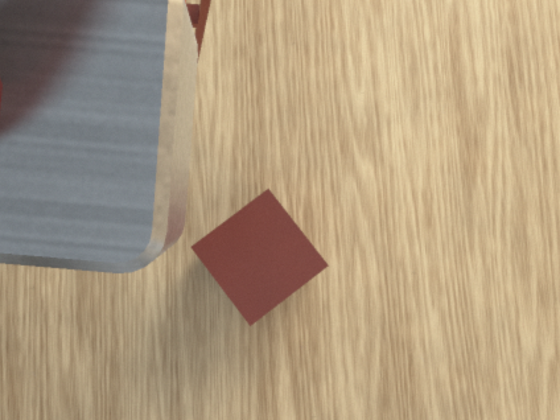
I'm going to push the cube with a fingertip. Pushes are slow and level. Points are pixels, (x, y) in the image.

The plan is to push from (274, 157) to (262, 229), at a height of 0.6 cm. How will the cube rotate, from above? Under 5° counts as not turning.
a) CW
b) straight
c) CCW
b
